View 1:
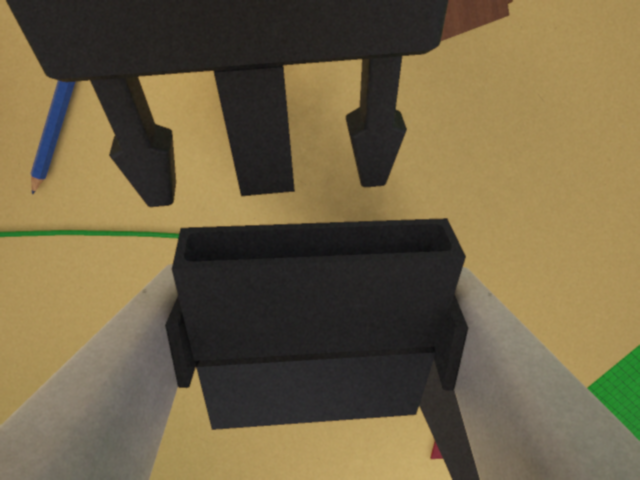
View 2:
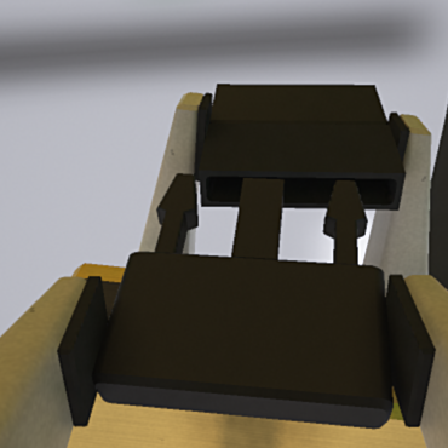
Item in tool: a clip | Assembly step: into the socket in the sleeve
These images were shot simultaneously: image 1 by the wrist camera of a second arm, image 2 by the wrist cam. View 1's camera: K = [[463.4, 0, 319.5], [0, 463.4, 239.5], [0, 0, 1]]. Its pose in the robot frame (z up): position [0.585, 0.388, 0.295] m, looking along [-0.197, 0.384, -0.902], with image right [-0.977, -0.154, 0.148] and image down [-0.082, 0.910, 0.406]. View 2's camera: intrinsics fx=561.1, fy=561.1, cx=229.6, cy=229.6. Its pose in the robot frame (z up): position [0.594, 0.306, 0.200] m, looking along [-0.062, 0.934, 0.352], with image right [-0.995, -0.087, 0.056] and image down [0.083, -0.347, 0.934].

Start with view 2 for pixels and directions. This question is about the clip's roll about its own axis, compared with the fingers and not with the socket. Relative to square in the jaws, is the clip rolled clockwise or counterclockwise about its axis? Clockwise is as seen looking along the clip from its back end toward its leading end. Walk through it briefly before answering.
Across its leading end, its midline runs from (176, 183) to (354, 191)
Square in the fingers, that would run from (176, 181) to (354, 193)
So it's rolled about 2° counterclockwise
So: Counterclockwise
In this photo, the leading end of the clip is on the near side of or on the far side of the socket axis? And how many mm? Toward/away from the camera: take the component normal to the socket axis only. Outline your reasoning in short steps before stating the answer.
View 2: leading end at (264, 187), socket at (299, 190)
View 1: leading end at (267, 183), socket at (319, 241)
Let g be the gap along the axis, d the offset away from view 2's camera, and s the offset to the right in view 2
s ≈ -7.0 mm
In view 2 it looks -1.1 mm out along the axis: 0.55 g + 0.84 d + 0.05 s = -1.1
In view 1 it looks 8.1 mm out along the axis: 0.76 g - 0.64 d + 0.11 s = 8.1
Solving: g = 7.0 mm, d = -5.5 mm
So: 5.5 mm to the near side
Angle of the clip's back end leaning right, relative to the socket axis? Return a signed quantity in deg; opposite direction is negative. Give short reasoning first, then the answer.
Leading end at (264, 187)
30 mm back along its center line: (247, 320)
If it were straight, that would be at (260, 298)
The difference has a component of 14.7 px left
At about 6.62 px/mm, that's 14.7 / 6.62 = 2.2 mm
Its back end leans asin(2.2 / 30) = 4° that way, so its leading end points right
So: -4
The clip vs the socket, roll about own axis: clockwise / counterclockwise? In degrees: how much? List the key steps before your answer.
Across its leading end, its midline runs from (176, 183) to (354, 191)
Matched to the socket, that would run from (176, 182) to (354, 192)
So it's rolled about 1° counterclockwise
So: 1° counterclockwise
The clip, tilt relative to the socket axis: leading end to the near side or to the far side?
Near side
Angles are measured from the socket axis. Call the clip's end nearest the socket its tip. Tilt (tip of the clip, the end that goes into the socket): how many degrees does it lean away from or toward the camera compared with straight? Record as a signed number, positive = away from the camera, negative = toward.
-10°
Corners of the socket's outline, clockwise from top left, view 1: (188, 232), (441, 223), (454, 250), (182, 262)
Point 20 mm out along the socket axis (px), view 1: (324, 113)
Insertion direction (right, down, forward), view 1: [-0.03, 0.76, 0.65]
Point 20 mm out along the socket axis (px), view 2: (303, 252)
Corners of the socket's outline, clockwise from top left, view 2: (205, 175), (398, 178), (393, 205), (206, 201)
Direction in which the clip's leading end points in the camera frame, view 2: [0.13, -0.74, 0.66]
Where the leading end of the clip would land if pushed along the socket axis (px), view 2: (264, 168)
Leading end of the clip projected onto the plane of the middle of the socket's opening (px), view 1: (269, 221)
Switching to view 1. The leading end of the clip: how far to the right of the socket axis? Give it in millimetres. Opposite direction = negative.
-7.5
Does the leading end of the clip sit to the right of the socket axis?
No
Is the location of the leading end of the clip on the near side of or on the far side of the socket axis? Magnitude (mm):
4.8 mm to the far side
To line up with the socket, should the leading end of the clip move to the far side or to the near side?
Near side
